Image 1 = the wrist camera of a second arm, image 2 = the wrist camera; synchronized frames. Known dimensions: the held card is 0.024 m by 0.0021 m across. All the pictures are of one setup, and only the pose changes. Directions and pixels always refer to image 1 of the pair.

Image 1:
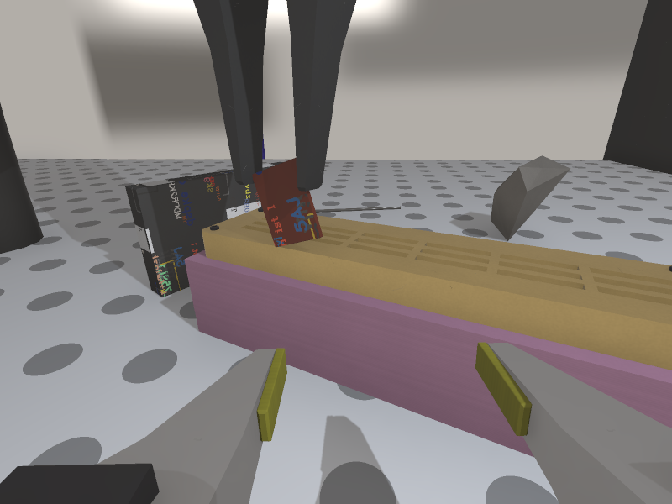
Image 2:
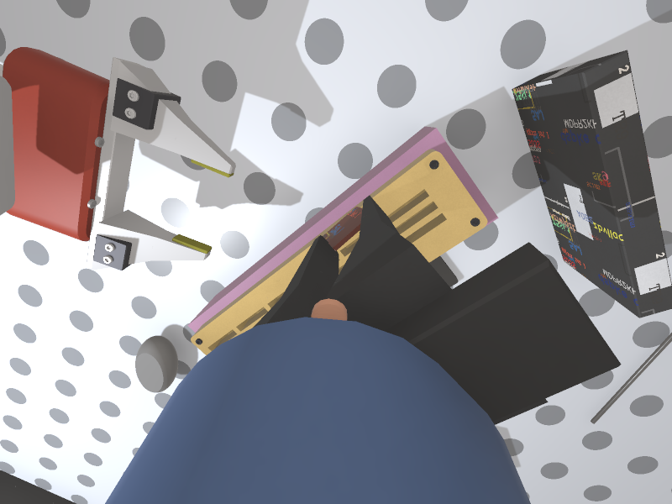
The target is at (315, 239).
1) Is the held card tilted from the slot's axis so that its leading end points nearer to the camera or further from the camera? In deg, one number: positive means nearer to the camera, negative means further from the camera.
14
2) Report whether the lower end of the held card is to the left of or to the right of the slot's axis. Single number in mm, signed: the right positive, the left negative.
-8

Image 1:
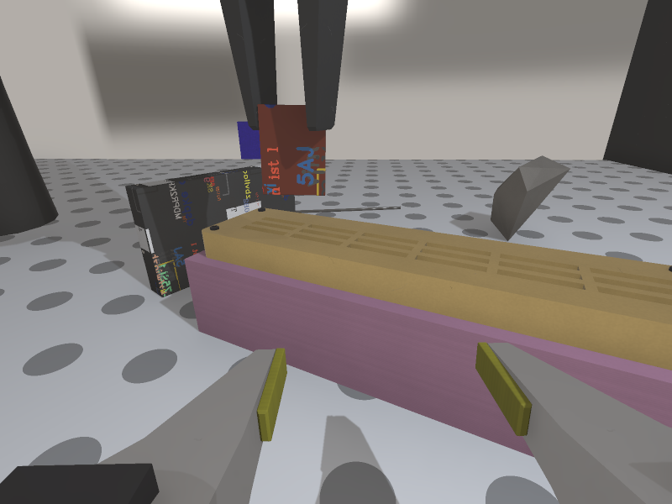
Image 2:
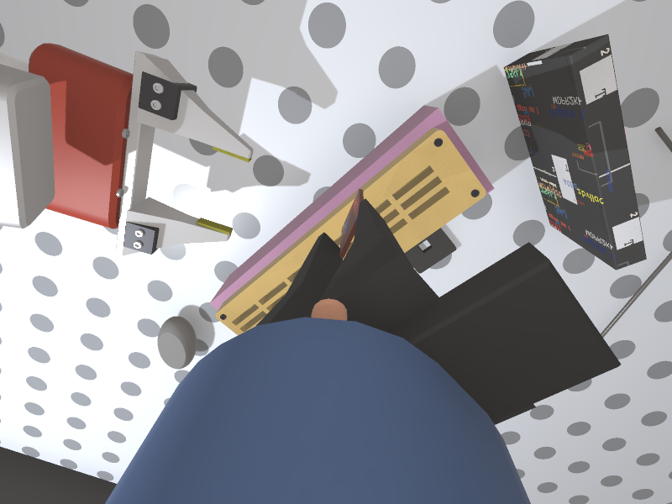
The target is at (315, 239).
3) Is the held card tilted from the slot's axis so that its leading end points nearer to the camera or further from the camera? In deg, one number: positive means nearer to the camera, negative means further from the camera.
1
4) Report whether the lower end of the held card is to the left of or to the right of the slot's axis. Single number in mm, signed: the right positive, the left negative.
-8

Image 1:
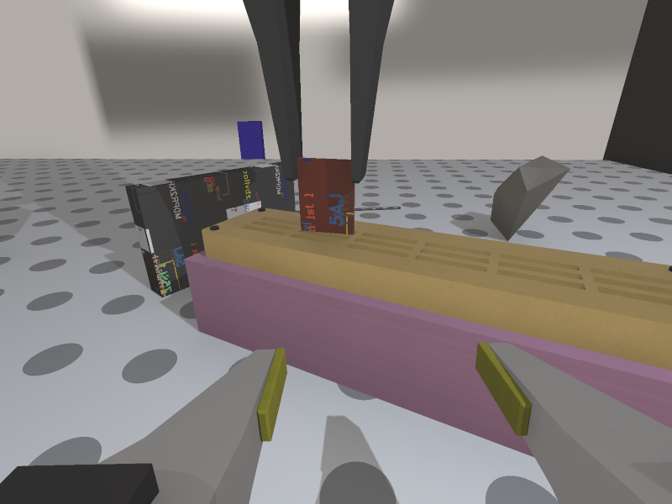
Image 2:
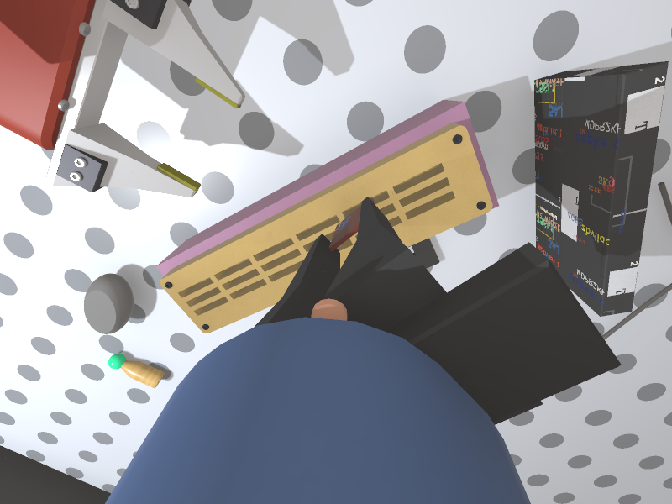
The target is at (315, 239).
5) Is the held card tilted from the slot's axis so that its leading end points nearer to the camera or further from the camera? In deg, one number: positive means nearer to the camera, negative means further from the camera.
-4
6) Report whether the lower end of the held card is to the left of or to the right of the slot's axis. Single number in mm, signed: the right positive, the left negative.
5

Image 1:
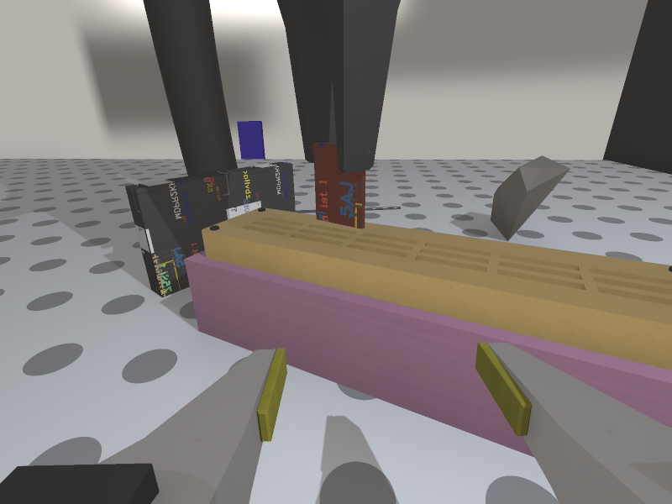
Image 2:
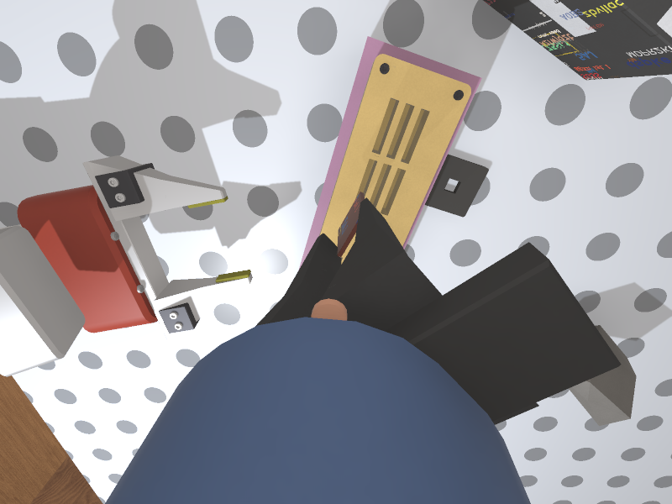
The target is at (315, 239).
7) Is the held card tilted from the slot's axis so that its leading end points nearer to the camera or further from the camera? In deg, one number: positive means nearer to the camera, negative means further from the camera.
1
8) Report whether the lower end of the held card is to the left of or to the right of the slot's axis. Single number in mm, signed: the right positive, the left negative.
11
